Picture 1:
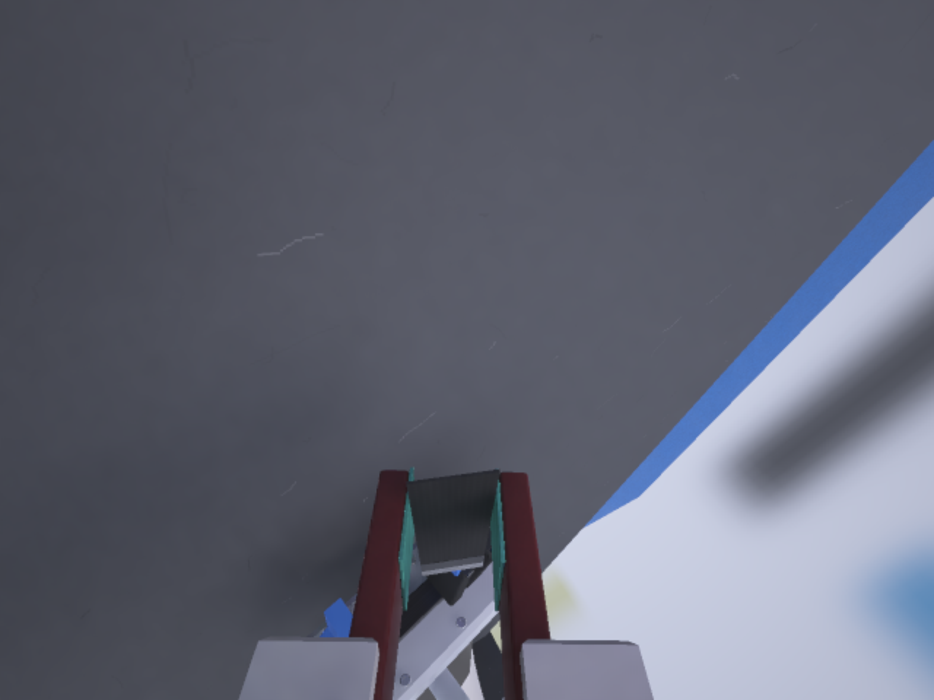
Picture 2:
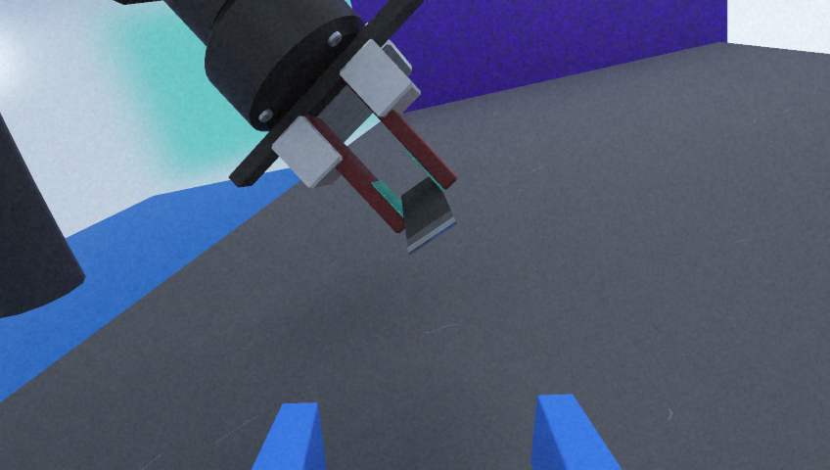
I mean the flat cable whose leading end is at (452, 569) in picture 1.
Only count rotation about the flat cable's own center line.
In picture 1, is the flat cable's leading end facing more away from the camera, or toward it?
Away
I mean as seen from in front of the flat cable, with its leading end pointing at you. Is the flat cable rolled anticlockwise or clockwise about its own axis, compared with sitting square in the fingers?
Clockwise
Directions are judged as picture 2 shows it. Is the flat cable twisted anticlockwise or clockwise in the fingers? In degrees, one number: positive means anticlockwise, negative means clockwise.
-9
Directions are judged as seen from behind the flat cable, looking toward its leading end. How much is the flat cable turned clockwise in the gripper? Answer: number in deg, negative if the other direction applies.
-9
